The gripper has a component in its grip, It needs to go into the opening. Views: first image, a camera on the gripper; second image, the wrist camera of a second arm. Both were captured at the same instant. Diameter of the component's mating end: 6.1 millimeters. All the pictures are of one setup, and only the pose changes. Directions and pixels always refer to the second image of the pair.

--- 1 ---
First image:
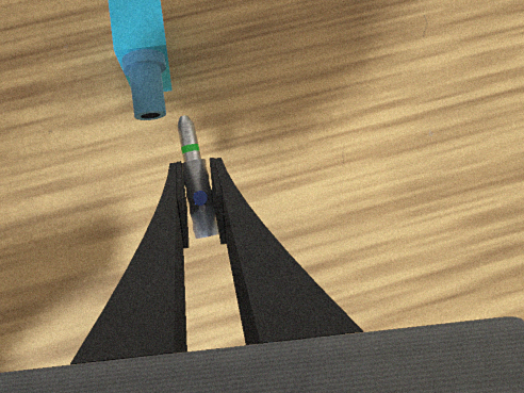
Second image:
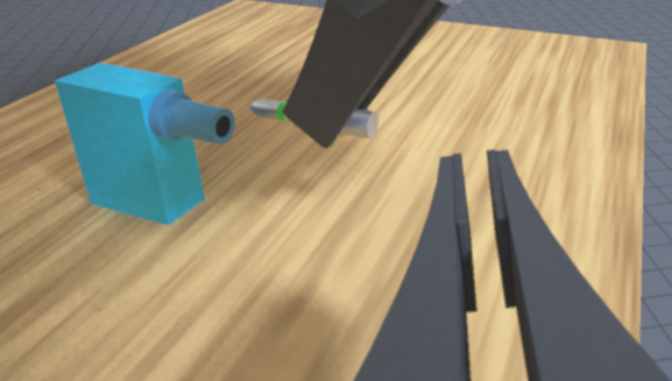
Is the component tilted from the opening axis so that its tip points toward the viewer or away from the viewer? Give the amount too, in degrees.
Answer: Toward, 3°
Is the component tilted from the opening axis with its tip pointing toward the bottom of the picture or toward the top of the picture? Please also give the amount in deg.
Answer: Down, 2°
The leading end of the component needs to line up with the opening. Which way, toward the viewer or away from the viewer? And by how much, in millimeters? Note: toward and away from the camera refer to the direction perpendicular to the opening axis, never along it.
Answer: Toward, 8.6 mm
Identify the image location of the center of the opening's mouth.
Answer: (223, 126)
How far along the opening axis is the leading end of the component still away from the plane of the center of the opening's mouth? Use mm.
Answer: 2.6 mm

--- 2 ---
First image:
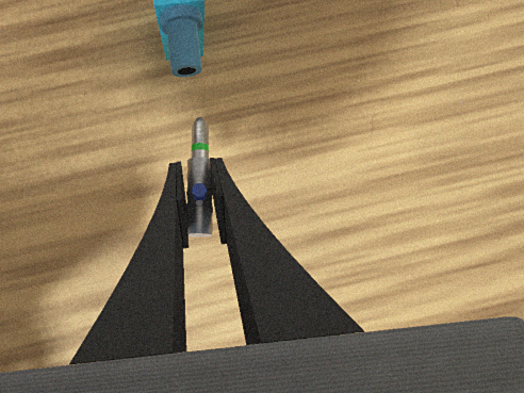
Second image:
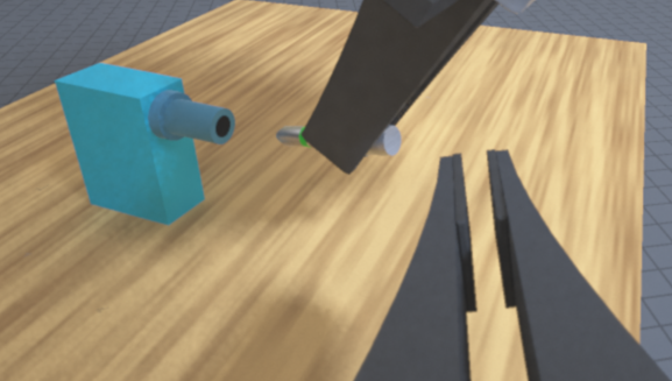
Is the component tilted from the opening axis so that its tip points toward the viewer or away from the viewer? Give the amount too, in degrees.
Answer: Away, 12°
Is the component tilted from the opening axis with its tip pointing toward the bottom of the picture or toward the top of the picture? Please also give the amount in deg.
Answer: Down, 7°
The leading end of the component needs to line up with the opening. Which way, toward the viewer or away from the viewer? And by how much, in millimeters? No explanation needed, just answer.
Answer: Toward, 2.7 mm
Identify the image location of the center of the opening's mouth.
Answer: (223, 126)
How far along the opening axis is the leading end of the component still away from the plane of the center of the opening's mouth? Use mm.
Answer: 18.0 mm

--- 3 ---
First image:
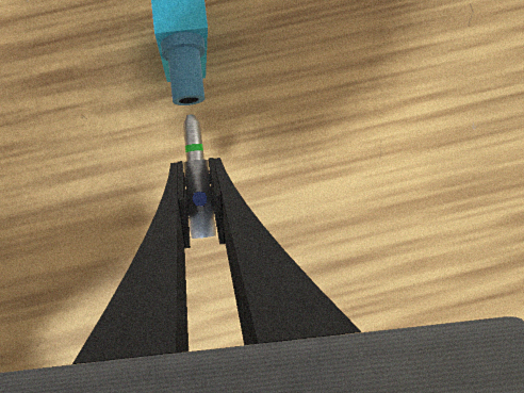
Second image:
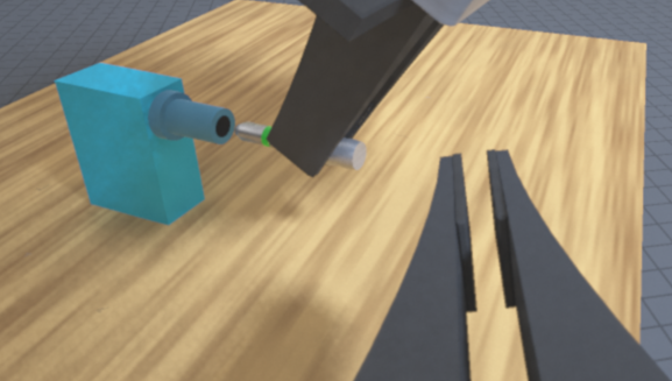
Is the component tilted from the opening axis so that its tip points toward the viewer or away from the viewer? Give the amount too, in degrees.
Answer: 0°
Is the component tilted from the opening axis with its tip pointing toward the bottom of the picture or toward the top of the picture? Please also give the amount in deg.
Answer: 0°
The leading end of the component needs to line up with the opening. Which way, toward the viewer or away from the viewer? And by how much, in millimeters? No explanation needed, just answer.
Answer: 0.0 mm
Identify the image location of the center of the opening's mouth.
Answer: (223, 126)
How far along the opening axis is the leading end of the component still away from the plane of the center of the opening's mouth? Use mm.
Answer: 5.4 mm

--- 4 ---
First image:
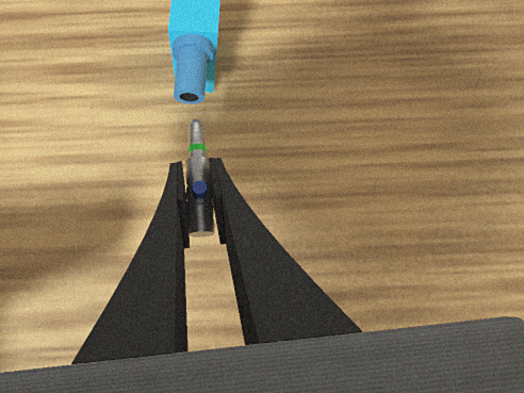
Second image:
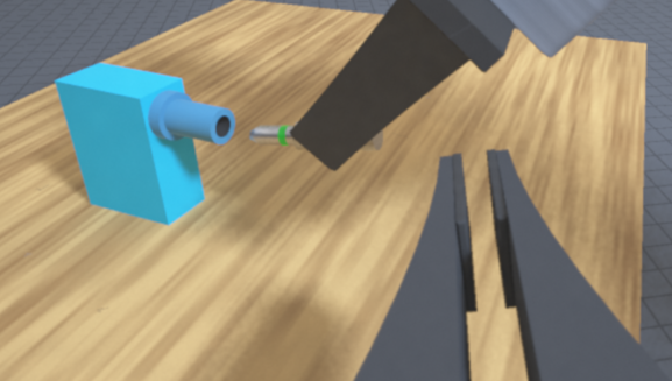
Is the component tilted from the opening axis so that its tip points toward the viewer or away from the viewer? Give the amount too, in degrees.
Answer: Toward, 2°
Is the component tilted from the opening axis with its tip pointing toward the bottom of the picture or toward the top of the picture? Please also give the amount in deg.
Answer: Down, 10°
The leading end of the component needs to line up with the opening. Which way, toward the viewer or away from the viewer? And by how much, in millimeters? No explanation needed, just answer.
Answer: Toward, 4.0 mm
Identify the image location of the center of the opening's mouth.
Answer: (223, 126)
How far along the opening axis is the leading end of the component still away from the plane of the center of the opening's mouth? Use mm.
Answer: 8.0 mm

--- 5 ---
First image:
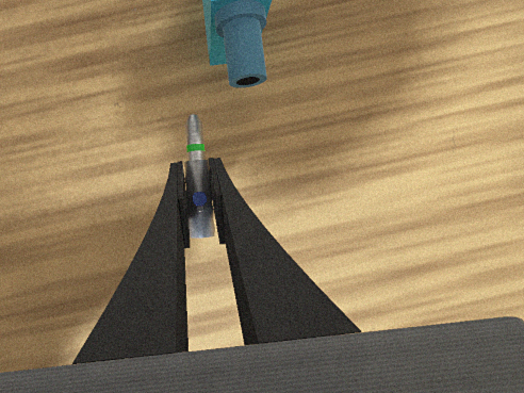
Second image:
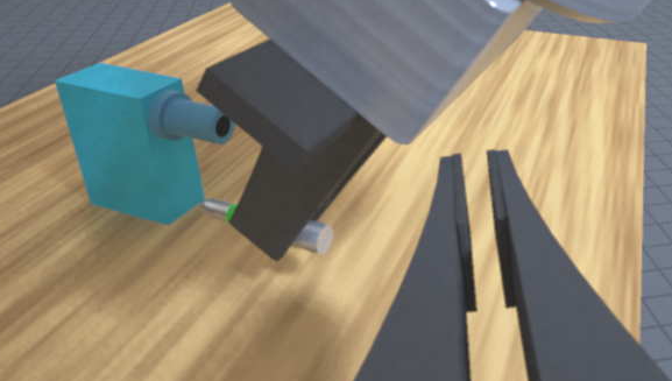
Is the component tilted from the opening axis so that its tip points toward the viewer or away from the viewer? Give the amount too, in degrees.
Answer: Away, 1°
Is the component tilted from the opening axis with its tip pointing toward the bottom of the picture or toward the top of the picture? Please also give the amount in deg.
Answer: Up, 1°
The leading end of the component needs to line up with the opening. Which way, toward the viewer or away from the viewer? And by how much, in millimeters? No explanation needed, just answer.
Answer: Away, 3.9 mm
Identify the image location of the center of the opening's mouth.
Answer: (223, 126)
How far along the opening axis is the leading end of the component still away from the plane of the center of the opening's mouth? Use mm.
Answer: 3.9 mm

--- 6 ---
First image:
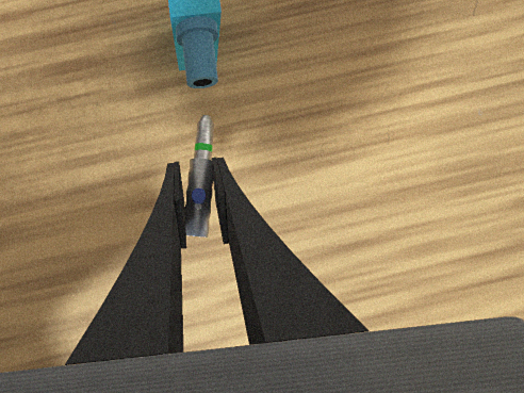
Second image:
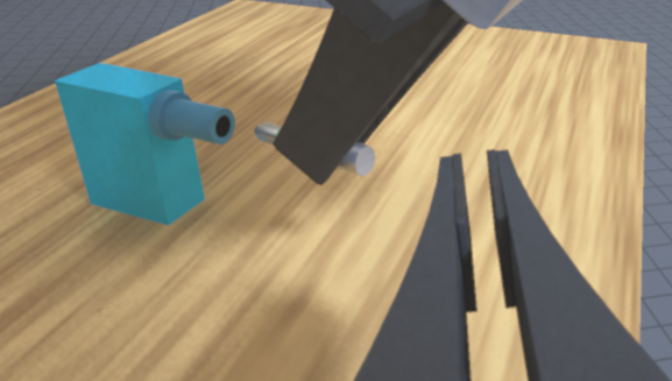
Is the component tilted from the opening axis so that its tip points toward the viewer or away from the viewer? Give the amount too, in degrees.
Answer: Away, 12°
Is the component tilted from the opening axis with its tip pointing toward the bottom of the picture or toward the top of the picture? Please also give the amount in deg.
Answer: Up, 3°
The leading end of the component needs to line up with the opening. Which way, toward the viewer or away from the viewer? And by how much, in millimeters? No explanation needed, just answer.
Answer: Away, 0.8 mm
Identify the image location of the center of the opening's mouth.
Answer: (223, 126)
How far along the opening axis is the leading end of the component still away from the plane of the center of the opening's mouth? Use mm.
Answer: 12.8 mm
